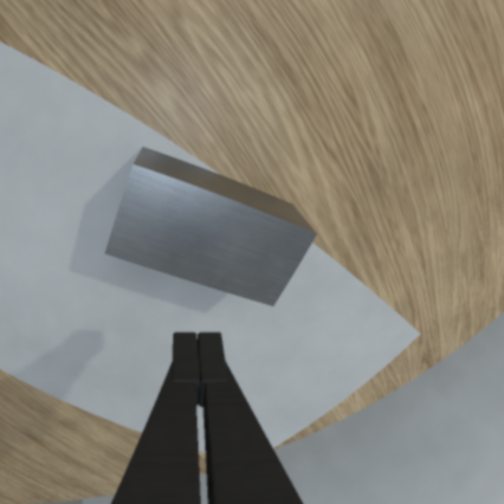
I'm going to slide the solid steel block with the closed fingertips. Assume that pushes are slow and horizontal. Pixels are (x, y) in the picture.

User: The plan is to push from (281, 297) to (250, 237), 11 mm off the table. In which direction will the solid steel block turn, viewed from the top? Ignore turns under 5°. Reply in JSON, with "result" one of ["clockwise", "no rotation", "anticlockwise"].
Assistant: {"result": "anticlockwise"}
